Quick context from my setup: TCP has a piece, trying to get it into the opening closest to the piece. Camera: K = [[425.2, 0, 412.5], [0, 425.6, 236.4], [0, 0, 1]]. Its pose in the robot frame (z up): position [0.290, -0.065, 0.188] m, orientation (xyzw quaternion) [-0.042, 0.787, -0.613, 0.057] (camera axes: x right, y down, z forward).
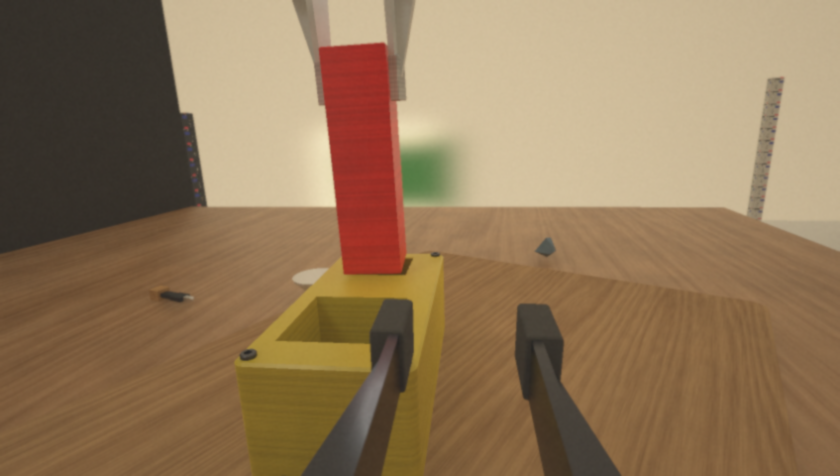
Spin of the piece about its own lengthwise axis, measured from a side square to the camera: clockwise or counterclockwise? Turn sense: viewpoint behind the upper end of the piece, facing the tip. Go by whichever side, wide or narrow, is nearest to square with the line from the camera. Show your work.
Across its tip, its midline runs from (350, 264) to (403, 263)
Square to the camera, that would run from (350, 266) to (403, 261)
So it's rolled about 11° clockwise
Answer: Clockwise
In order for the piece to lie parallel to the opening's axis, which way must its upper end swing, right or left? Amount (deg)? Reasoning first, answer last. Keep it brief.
Tip at (376, 264)
50 mm back along its center line: (370, 188)
If it were straight, that would be at (372, 187)
The difference has a component of 1.8 px left
At about 1.62 px/mm, that's 1.8 / 1.62 = 1.1 mm
Its upper end leans asin(1.1 / 50) = 1° that way, so its tip points right
Answer: 1° right
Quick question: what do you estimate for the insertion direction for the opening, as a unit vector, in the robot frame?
[0.00, 0.00, -1.00]
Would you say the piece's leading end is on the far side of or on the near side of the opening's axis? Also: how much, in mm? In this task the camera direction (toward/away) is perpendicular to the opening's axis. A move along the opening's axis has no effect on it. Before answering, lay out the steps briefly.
Tip at (376, 264), opening at (382, 265)
Gap along the axis ≈ 2.8 mm
Pushed straight in, it lands at (377, 268)
Its miss has a component of 2.4 px to the near side
Scale that way ≈ 0.47 px/mm
Offset = 2.4 / 0.47 = 5.1 mm
Answer: 5.1 mm to the near side
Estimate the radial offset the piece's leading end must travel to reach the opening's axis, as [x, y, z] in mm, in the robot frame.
[-2.2, -5.8, 0.0]
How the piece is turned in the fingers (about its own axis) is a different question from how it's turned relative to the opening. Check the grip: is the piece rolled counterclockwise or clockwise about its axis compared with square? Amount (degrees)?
9° counterclockwise
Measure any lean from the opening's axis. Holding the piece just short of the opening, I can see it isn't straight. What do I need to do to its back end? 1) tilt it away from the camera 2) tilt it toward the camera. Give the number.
1
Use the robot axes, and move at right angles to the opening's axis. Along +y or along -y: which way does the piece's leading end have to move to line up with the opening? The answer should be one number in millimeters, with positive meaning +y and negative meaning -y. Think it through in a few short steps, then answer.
Move right ≈ 3.5 mm, along [-0.97, -0.23, 0.00]
Move to the far side ≈ 5.1 mm, along [0.23, -0.97, 0.00]
y: 3.5 × -0.23 + 5.1 × -0.97 = -5.8 mm
Answer: -5.8
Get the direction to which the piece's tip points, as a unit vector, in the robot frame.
[-0.01, -0.05, -1.00]
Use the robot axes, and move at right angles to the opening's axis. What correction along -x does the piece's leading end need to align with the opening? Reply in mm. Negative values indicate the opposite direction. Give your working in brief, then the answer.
Move right ≈ 3.5 mm, along [-0.97, -0.23, 0.00]
Move to the far side ≈ 5.1 mm, along [0.23, -0.97, 0.00]
x: 3.5 × -0.97 + 5.1 × 0.23 = -2.2 mm
Answer: 2.2
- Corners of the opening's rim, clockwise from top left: (362, 257), (413, 257), (405, 274), (348, 274)
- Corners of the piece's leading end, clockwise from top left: (356, 256), (405, 254), (400, 273), (344, 274)
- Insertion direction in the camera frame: [0.04, 0.97, 0.24]
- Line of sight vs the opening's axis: 72°
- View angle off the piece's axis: 70°
